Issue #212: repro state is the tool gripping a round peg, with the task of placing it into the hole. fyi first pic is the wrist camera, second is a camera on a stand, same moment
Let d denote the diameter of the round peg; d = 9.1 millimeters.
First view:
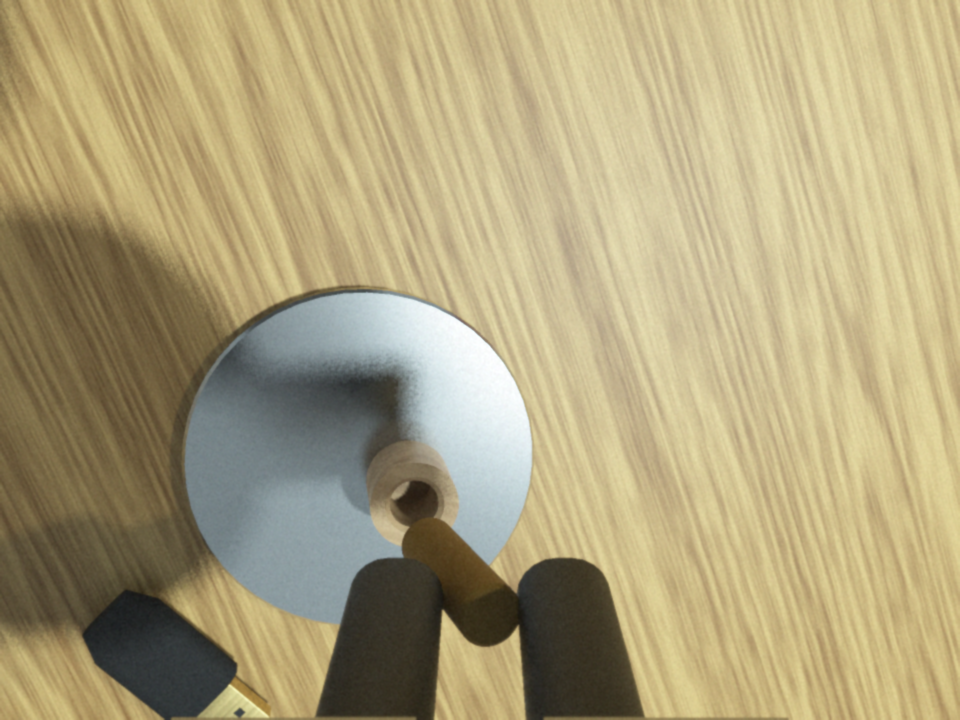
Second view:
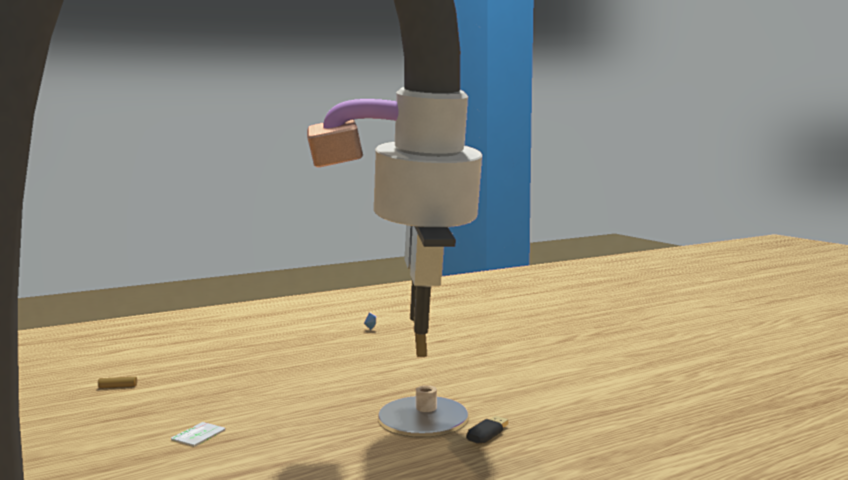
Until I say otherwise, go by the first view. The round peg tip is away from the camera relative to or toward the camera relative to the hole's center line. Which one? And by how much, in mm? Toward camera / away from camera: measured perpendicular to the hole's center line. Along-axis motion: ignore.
3.2 mm toward

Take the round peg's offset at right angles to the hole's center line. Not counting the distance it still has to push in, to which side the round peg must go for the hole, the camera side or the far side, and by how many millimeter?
To the far side, 3.2 mm.

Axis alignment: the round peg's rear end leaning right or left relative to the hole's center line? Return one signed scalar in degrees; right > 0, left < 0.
10

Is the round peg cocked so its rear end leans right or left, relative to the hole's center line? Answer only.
Right
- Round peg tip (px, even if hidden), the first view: (427, 543)
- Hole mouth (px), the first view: (414, 505)
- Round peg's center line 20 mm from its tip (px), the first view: (464, 585)
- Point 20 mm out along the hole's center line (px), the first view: (425, 544)
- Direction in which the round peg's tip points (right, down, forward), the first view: [-0.32, -0.14, 0.94]
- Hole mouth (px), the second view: (426, 389)
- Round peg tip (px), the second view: (422, 356)
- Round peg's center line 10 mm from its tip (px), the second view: (421, 344)
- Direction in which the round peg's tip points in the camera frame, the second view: [0.08, 1.00, -0.01]
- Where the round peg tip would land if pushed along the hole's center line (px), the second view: (422, 389)
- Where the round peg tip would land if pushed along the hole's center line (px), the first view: (412, 490)
